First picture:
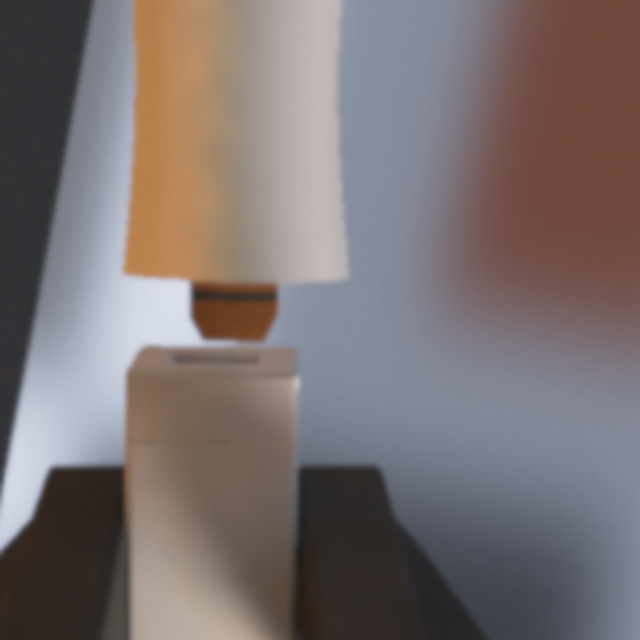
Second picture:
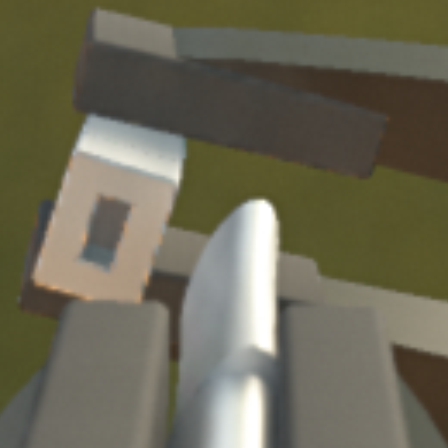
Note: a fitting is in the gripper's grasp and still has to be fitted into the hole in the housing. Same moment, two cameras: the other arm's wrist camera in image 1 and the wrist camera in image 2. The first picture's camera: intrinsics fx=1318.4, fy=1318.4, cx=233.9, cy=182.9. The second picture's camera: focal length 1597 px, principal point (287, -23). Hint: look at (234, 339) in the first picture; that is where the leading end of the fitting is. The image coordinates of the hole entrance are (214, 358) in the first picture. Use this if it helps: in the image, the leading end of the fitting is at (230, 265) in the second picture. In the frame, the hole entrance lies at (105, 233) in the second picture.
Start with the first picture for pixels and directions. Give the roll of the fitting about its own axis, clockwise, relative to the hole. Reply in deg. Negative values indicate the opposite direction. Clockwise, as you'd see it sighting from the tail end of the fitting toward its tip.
2
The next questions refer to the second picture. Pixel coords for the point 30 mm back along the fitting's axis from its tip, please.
(222, 399)
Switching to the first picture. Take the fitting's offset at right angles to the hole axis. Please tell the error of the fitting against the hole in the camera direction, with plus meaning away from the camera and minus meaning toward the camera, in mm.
-13.1 mm
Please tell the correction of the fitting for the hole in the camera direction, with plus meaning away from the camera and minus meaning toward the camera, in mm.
+13.1 mm
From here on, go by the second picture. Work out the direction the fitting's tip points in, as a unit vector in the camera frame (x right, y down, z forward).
[-0.01, -0.19, 0.98]
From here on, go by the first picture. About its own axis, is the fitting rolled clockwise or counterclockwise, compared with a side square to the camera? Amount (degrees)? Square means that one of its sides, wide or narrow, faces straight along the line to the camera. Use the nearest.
Clockwise, 5°
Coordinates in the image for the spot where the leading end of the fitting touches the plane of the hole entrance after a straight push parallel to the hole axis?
(233, 393)
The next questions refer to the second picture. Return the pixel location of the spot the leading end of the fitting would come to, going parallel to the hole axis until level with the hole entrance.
(231, 249)
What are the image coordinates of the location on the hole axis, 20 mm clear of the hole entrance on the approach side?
(83, 310)
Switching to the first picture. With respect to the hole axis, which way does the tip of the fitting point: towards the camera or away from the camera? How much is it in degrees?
0°
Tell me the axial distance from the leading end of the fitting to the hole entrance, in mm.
4.5 mm
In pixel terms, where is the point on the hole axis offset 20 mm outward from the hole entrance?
(215, 141)
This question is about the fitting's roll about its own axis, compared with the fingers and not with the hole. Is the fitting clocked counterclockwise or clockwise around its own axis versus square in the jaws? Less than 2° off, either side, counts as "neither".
Clockwise
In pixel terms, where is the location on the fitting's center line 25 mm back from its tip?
(235, 32)
